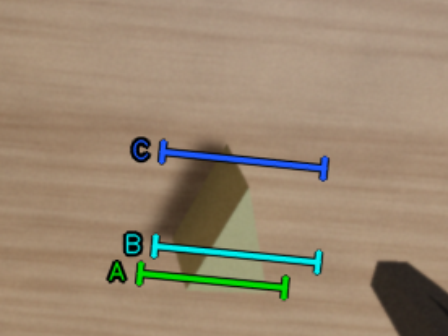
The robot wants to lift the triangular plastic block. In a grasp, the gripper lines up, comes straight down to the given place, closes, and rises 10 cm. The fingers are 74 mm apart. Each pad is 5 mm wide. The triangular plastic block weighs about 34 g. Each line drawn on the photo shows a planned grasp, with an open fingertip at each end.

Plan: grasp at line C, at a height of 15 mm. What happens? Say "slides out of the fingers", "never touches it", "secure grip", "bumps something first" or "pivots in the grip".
secure grip
